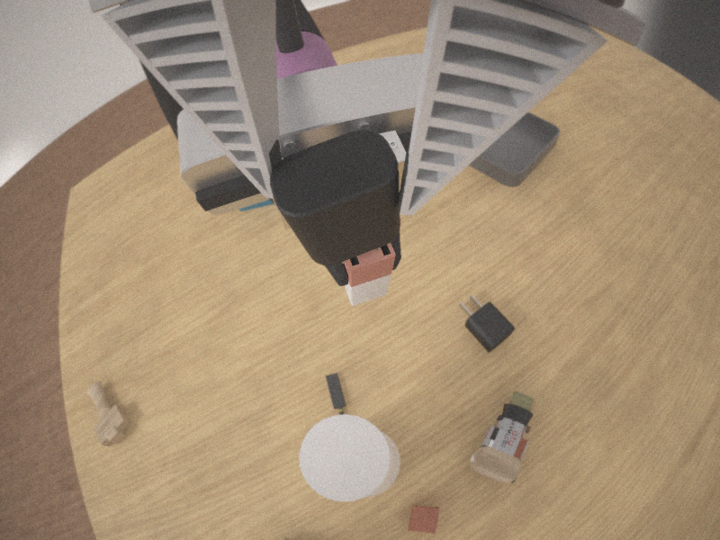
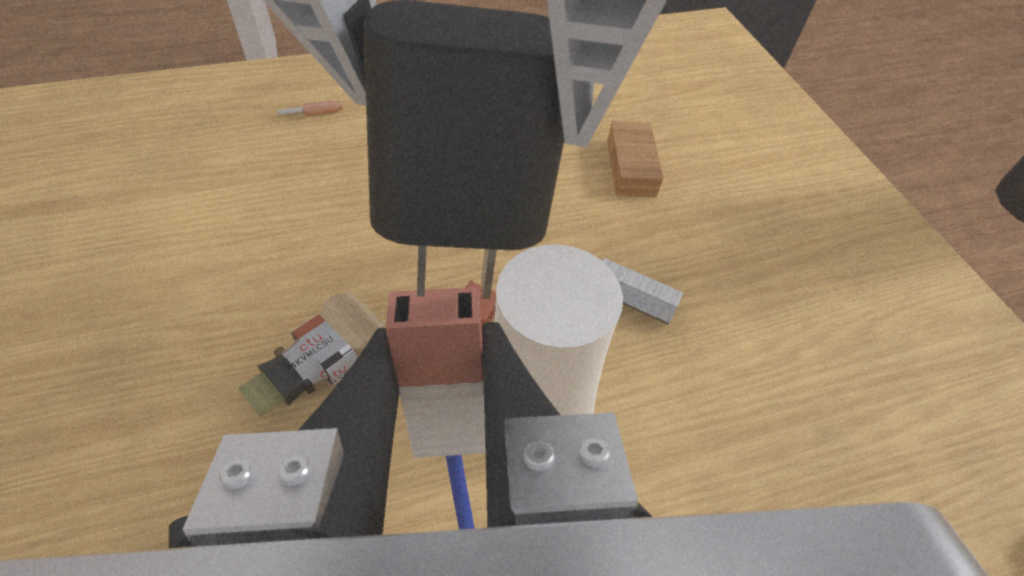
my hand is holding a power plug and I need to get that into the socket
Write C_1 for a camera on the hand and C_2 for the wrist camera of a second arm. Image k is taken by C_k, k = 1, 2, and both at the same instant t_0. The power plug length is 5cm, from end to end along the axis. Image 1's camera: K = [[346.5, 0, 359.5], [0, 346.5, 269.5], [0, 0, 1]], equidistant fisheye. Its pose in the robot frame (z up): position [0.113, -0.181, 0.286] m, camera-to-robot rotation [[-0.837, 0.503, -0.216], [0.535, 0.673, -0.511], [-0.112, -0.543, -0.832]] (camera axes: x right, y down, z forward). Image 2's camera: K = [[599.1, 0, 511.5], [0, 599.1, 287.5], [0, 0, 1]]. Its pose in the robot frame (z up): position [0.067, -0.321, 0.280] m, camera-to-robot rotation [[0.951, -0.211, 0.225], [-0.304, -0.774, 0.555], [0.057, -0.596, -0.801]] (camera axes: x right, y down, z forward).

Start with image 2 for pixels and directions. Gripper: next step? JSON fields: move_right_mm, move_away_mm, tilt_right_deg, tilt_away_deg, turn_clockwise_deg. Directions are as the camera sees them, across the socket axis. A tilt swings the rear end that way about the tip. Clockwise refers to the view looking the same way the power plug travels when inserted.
{"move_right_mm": -4.3, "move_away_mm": 0.2, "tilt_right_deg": -8, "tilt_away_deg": 0, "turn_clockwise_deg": 0}
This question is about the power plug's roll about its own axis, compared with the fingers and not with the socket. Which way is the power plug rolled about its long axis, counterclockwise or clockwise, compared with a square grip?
counterclockwise
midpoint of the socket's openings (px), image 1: [368, 251]
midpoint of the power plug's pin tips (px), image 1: [357, 249]
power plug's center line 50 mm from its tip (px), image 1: [331, 169]
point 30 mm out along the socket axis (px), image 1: [371, 208]
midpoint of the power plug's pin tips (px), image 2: [453, 288]
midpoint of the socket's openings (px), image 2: [433, 306]
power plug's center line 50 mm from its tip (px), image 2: [475, 27]
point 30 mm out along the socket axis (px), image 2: [416, 178]
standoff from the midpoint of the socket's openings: 4.5 mm
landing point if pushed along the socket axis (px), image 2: [455, 305]
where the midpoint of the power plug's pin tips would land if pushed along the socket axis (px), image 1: [357, 254]
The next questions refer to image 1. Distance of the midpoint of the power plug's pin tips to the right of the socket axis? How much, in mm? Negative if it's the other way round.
-4.0
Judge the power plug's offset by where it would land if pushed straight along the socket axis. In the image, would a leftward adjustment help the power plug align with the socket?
No
